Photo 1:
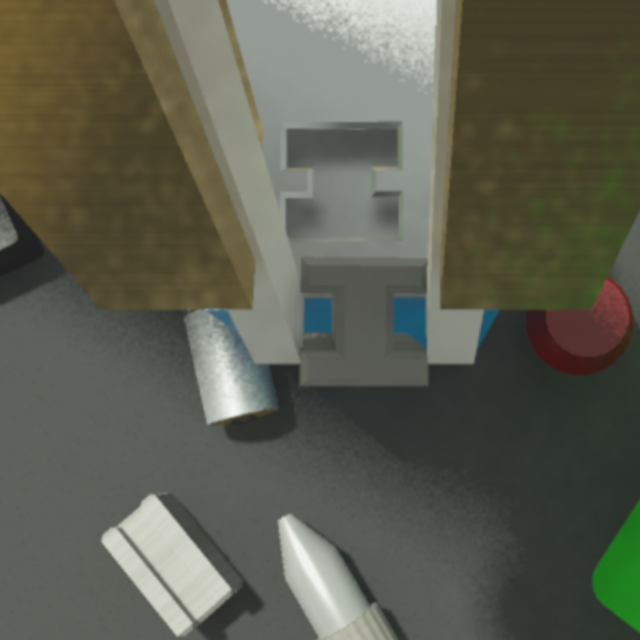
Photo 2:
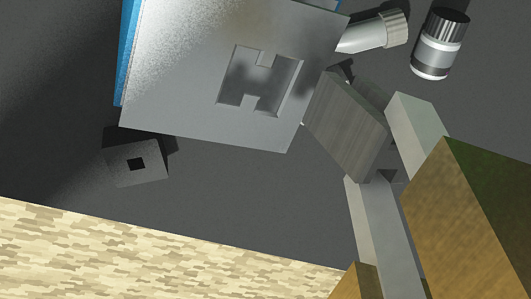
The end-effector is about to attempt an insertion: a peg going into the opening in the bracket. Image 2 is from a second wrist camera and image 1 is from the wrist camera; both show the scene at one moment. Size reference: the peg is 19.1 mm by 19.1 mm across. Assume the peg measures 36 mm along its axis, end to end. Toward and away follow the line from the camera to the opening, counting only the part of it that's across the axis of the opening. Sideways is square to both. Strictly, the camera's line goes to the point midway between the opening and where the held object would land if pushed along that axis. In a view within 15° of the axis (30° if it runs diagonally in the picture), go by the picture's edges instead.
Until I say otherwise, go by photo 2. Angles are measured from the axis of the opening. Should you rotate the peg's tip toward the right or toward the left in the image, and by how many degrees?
Toward the right, 13°
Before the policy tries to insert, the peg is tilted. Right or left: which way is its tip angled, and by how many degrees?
Left, 13 degrees
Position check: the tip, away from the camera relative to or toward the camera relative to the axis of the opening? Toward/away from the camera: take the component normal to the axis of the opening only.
Away
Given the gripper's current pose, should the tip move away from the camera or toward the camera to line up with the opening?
Toward
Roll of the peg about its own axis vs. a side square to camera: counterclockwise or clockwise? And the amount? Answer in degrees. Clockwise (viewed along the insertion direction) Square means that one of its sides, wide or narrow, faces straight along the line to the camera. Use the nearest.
28° counterclockwise
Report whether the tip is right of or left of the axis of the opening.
Right
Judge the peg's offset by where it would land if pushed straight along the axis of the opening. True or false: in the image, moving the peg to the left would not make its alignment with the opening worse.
True
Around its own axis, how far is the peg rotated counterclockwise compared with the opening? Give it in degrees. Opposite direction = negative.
-1
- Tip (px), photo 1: [354, 309]
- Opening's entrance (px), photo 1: [341, 181]
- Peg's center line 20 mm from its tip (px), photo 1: [360, 315]
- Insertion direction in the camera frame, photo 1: [0.00, 0.14, 0.99]
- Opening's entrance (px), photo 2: [258, 83]
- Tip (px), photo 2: [332, 97]
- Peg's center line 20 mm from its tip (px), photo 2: [365, 129]
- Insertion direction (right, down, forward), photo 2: [-0.19, -0.63, 0.75]
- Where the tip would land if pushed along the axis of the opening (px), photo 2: [329, 91]
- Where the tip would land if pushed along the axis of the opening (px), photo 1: [356, 312]
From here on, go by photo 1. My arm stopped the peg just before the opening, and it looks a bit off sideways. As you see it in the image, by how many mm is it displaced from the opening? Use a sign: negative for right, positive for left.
-3 mm
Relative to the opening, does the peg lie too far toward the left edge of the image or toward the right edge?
It lies too far toward the right edge.
